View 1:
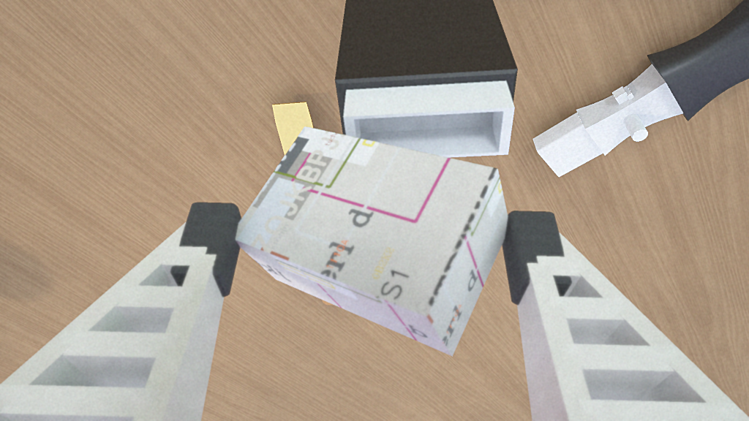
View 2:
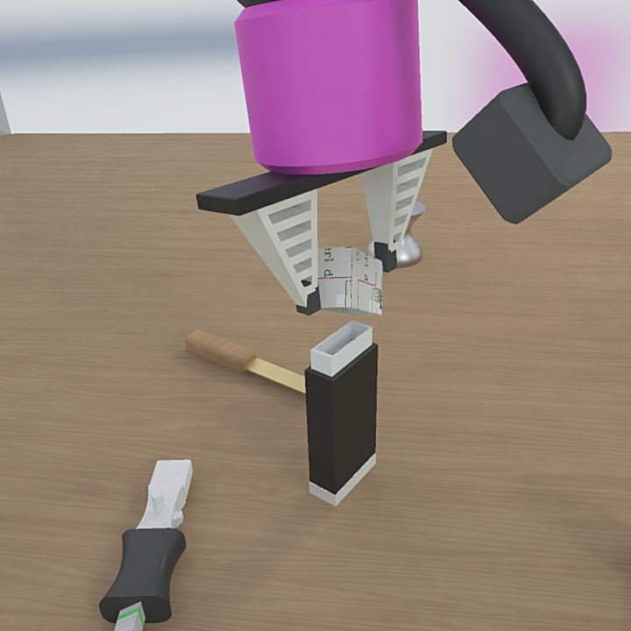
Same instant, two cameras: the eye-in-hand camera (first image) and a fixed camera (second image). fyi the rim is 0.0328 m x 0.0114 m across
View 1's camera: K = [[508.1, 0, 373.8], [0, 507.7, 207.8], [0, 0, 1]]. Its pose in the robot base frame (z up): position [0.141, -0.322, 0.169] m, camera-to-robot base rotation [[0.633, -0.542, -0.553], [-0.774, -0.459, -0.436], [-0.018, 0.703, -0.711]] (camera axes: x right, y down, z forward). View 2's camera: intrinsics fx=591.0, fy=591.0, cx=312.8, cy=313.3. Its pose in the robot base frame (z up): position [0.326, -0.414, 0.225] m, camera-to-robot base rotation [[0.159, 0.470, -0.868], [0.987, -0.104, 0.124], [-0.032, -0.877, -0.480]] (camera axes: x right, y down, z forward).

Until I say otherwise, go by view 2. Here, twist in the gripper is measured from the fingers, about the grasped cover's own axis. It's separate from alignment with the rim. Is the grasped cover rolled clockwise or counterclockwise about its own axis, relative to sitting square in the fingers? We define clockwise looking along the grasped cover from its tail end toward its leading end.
counterclockwise
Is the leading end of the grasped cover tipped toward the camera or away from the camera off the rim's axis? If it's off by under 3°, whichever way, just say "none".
toward
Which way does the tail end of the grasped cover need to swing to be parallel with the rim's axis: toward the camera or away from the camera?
toward
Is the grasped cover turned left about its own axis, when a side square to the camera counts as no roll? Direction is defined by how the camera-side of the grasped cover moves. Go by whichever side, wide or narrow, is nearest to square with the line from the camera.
yes
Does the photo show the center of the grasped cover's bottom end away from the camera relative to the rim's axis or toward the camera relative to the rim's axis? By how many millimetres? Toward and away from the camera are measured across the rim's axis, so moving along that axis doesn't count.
away, 3.9 mm
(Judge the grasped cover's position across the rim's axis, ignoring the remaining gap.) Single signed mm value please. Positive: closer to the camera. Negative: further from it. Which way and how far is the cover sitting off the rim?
-3.9
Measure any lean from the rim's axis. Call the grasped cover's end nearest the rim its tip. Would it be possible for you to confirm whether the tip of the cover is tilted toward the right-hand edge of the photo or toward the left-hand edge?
It is tilted toward the left-hand edge.
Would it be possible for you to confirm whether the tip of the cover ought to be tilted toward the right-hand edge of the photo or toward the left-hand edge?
It ought to be tilted toward the right-hand edge.
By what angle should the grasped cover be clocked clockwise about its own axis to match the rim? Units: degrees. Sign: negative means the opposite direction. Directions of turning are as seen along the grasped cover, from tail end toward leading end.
+11.1
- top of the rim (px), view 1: x=428, y=136
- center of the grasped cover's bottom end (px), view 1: x=404, y=173
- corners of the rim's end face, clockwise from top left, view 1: x=343, y=116, x=514, y=107, x=508, y=154, x=350, y=162
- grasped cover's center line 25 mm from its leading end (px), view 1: x=338, y=291
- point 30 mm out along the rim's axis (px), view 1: x=439, y=250
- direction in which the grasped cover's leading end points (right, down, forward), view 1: [0.46, -0.81, 0.36]
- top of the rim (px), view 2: x=342, y=338
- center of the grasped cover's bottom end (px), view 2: x=349, y=311
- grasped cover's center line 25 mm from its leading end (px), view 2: x=350, y=256
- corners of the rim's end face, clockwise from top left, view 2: x=310, y=350, x=352, y=320, x=372, y=326, x=331, y=358
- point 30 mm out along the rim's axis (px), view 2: x=341, y=278
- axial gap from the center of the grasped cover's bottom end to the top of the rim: 11.5 mm
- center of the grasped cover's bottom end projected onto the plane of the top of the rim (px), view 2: x=349, y=333
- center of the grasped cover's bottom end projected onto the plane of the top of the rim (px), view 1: x=403, y=136
